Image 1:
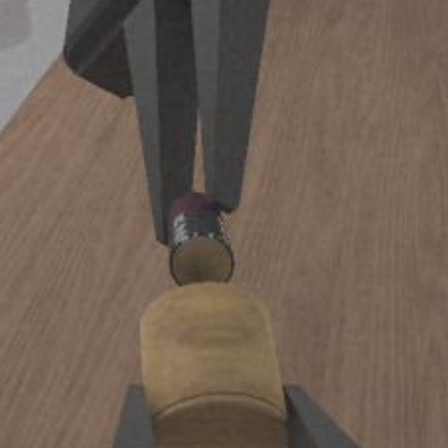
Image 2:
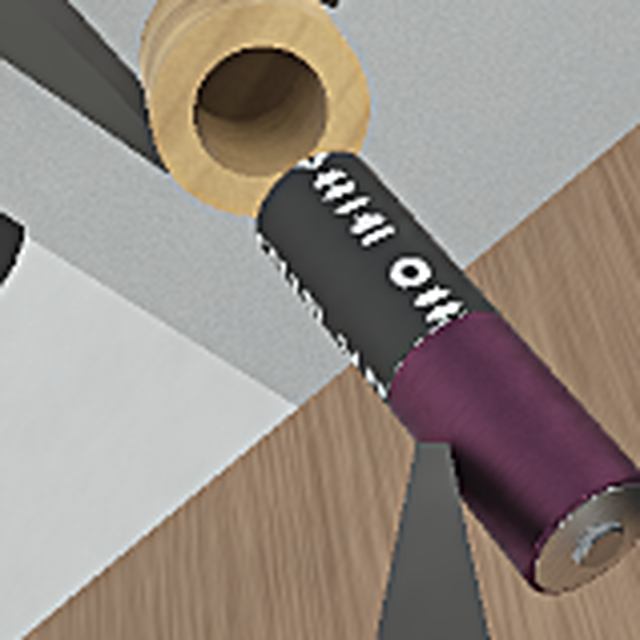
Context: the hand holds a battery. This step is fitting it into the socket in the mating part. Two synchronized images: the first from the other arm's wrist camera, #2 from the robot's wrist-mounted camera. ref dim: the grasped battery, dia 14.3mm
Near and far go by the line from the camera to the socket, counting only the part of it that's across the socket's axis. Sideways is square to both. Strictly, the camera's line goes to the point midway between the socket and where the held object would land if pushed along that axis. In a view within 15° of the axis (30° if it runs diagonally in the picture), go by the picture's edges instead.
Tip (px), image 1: (201, 264)
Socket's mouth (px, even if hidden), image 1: (204, 325)
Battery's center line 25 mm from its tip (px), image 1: (197, 238)
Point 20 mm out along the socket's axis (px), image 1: (195, 253)
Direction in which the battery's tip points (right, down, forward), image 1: [-0.10, 0.24, -0.97]
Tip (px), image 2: (312, 203)
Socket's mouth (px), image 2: (261, 112)
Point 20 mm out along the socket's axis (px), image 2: (282, 163)
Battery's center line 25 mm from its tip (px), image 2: (440, 356)
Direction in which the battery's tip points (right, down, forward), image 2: [-0.48, -0.58, 0.66]
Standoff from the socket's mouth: 21.2 mm
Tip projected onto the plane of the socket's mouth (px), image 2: (286, 146)
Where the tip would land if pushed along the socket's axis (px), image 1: (210, 340)

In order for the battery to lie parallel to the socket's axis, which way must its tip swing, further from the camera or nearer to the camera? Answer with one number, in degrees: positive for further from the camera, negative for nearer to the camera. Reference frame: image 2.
30

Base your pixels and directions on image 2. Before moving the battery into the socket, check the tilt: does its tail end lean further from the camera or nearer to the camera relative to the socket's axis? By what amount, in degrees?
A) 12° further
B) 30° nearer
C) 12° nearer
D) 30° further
D

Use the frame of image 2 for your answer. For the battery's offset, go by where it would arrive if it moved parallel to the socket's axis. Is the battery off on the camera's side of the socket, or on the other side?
the other side

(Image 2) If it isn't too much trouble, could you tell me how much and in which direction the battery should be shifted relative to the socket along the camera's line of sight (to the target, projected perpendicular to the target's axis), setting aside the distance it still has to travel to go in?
5.0 mm toward the camera

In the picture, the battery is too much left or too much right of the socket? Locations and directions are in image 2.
Too much right

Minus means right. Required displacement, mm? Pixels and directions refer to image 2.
1.2 mm

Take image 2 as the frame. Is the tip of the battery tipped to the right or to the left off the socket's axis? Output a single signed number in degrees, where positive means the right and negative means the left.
-13

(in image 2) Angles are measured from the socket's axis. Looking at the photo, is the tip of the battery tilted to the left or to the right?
To the left.

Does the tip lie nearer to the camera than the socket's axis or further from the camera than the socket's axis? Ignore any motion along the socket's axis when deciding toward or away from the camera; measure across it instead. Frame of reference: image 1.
Further

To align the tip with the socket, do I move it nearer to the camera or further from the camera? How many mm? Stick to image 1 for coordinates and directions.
5.1 mm nearer
